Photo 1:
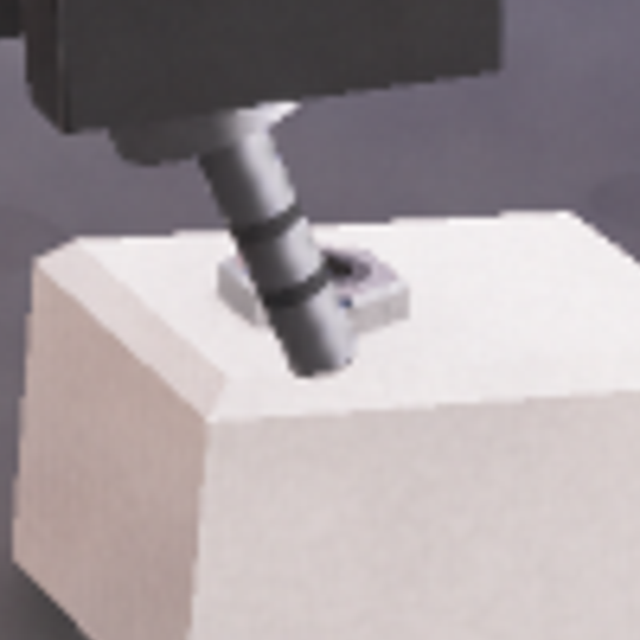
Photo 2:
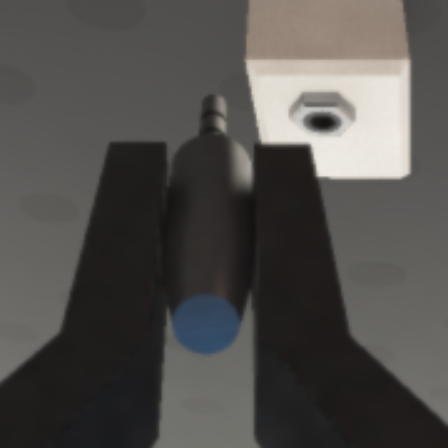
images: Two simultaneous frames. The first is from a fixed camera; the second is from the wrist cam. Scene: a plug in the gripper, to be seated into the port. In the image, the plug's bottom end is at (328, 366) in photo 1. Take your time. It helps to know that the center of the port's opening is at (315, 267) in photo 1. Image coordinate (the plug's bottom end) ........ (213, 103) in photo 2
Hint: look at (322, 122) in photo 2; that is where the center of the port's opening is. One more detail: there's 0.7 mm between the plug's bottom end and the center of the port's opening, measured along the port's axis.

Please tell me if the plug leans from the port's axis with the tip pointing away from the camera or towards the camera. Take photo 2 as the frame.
away
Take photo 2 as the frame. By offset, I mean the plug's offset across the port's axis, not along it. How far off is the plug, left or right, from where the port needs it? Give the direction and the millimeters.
15.5 mm left
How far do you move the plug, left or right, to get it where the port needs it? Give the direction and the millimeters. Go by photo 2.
15.5 mm right
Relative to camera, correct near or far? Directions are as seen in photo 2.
Far
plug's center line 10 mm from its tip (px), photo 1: (249, 183)
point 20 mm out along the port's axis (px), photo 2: (326, 279)
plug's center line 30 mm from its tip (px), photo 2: (207, 276)
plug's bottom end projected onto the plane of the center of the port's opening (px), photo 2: (214, 98)
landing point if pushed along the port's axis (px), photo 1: (327, 380)
